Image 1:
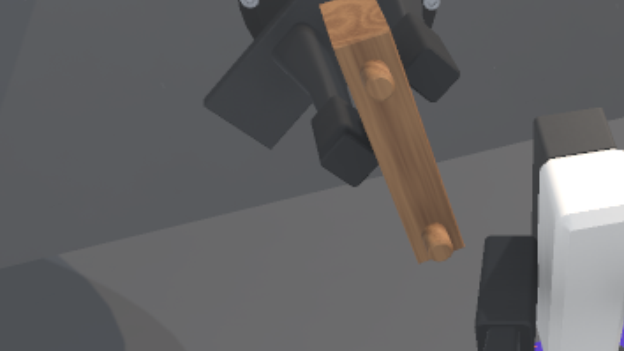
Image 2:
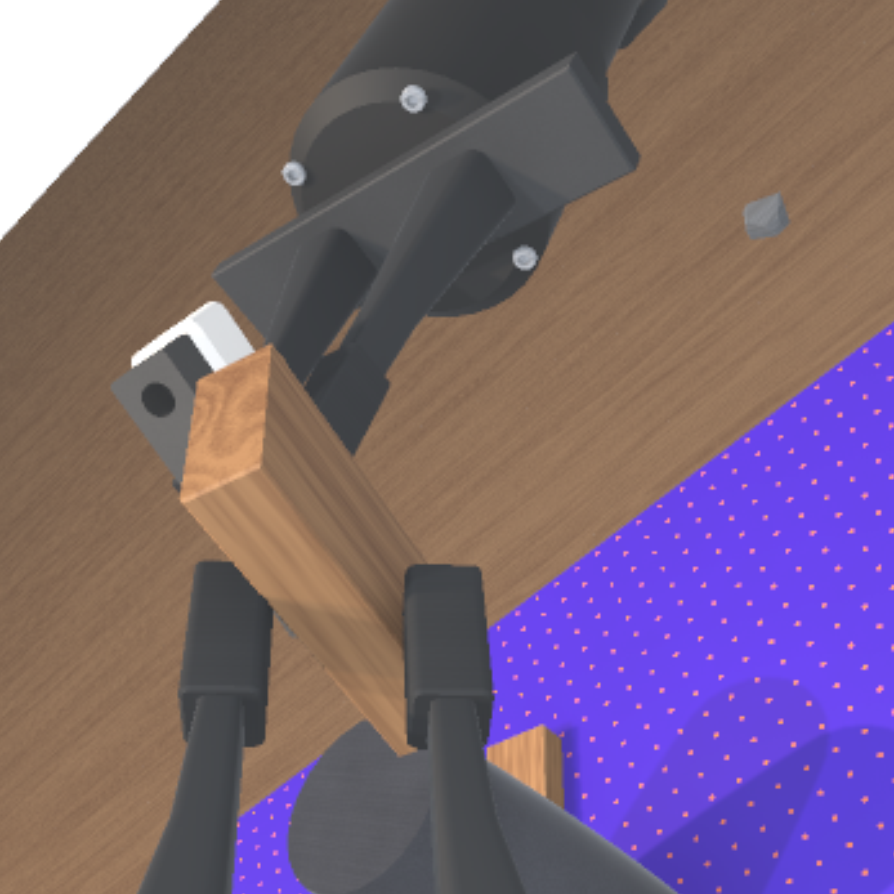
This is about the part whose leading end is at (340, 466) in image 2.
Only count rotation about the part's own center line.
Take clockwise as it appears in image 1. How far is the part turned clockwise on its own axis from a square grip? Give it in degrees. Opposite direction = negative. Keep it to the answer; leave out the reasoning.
+31

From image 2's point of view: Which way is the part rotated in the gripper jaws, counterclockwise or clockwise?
Counterclockwise

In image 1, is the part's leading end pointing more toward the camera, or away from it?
Toward

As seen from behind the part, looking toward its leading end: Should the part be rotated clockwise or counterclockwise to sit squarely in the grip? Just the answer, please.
Clockwise

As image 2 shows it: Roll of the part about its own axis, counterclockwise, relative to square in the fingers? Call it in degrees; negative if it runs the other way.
+31
